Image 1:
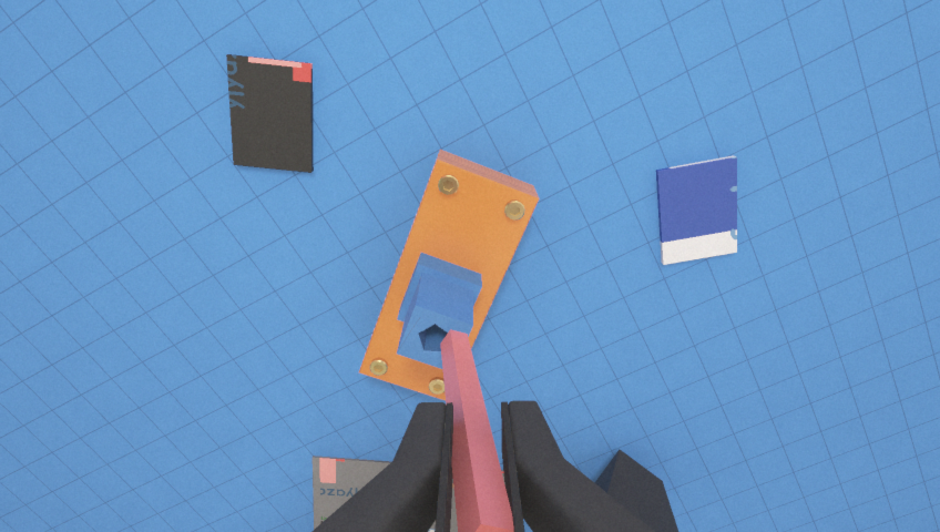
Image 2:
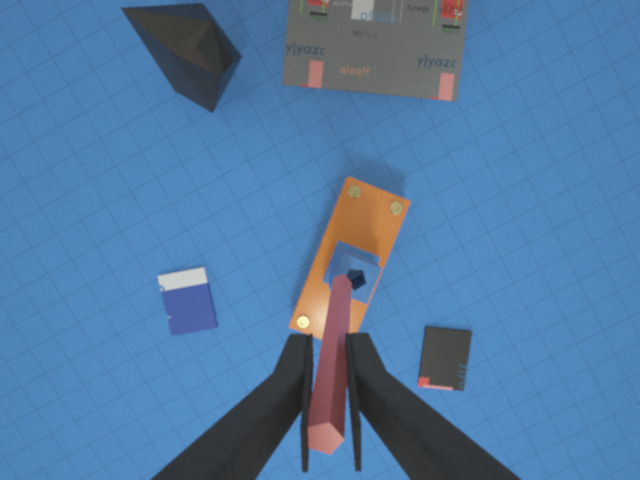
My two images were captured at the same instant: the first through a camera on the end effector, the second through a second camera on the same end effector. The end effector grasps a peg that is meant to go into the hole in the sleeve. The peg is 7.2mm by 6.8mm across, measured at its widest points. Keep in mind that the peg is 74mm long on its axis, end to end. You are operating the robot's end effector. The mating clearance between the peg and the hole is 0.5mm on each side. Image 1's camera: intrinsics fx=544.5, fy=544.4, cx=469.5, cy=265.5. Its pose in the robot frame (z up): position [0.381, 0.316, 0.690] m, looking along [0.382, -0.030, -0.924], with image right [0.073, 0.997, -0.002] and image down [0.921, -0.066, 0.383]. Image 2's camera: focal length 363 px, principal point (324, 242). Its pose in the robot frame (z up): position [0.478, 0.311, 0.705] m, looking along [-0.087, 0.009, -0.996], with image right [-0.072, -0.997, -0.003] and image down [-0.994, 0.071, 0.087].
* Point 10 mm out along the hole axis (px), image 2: (357, 284)
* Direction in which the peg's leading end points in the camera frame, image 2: [0.09, -0.28, 0.96]

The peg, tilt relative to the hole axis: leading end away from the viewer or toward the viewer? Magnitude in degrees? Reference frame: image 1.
Away, 11 deg

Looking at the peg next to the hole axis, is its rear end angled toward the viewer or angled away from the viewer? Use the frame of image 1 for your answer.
Toward
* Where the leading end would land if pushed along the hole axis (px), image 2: (341, 281)
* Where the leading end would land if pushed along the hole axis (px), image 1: (455, 336)
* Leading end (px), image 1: (455, 342)
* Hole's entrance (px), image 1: (434, 339)

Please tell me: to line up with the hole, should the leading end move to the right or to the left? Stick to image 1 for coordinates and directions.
Left

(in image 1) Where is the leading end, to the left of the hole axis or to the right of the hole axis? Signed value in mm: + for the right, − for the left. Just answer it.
+5.4

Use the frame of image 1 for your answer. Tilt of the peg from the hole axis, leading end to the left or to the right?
Left
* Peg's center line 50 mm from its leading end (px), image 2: (332, 361)
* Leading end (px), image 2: (341, 282)

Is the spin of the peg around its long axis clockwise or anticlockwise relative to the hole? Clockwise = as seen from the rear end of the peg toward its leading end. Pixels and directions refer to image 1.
Anticlockwise

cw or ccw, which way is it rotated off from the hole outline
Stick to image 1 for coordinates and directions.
ccw
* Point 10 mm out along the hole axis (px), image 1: (431, 360)
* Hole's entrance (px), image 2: (355, 279)
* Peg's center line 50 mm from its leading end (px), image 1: (473, 446)

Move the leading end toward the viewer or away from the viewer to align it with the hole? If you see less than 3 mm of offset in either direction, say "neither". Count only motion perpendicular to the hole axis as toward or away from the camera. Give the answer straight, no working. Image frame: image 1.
neither

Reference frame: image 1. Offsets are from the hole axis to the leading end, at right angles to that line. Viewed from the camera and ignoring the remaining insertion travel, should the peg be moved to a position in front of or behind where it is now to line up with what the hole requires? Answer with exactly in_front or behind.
behind
